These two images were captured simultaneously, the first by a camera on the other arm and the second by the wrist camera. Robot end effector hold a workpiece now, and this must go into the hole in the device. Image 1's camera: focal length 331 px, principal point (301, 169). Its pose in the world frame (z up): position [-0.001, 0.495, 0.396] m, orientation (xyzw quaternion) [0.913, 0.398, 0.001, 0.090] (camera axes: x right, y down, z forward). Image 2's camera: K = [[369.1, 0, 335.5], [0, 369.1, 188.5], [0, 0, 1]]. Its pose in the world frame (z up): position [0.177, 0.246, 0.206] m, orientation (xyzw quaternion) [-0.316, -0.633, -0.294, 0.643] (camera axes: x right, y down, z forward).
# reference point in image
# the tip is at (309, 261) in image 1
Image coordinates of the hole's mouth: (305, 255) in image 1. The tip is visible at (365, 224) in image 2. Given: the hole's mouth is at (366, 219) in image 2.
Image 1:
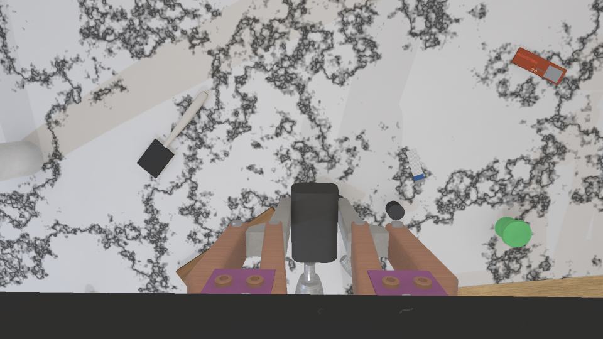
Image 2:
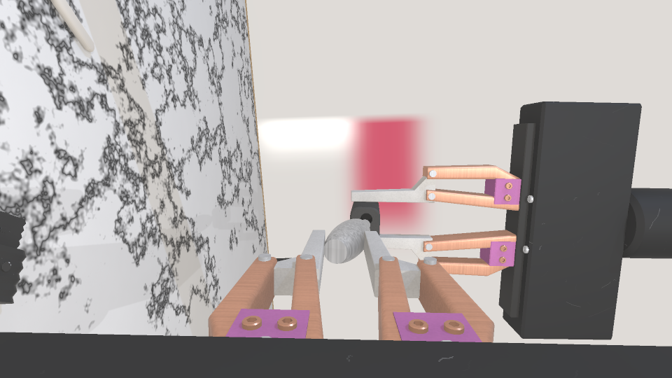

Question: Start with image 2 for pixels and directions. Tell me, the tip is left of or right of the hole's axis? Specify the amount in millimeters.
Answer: 1 mm left
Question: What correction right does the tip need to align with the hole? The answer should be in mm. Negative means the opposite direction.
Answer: 1
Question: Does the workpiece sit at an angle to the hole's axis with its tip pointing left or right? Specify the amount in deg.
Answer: 13° right
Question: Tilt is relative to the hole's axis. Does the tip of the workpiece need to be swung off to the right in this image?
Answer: No.
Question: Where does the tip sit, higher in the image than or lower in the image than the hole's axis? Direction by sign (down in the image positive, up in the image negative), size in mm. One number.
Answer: 2
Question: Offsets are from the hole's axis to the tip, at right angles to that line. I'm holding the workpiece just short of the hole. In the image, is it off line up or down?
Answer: down
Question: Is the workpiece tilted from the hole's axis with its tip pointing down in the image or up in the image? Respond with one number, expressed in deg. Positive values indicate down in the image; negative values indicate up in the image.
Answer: 0
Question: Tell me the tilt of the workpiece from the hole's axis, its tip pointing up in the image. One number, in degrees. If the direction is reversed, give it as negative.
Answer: 0
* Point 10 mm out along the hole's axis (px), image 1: (305, 271)
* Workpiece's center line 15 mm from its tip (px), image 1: (309, 281)
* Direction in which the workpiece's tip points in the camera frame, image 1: [0.00, -0.88, -0.47]
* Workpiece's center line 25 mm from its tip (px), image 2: (354, 234)
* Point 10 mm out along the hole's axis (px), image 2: (366, 222)
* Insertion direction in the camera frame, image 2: [0.09, -0.13, 0.99]
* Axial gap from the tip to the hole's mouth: 4 mm
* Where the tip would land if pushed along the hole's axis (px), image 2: (365, 223)
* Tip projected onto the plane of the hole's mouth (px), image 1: (309, 255)
